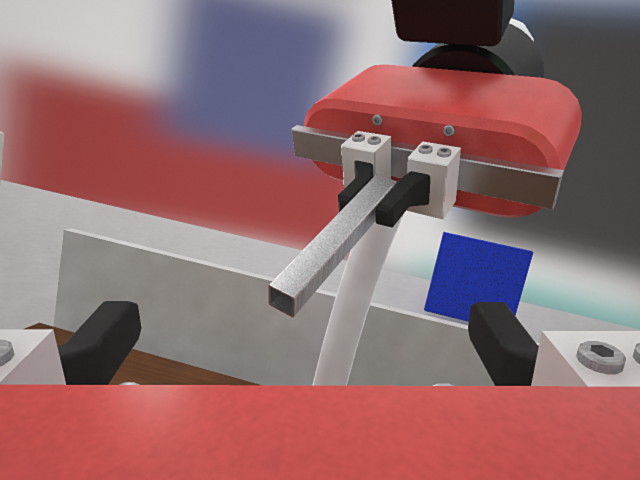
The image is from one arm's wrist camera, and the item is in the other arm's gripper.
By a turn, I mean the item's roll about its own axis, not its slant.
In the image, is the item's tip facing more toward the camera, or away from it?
toward

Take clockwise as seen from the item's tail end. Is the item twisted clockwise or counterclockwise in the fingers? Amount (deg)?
11° counterclockwise

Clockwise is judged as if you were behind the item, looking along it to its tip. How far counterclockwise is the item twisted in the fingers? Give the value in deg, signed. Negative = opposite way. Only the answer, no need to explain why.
11

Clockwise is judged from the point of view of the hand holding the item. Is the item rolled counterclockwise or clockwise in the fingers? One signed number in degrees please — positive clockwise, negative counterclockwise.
-11
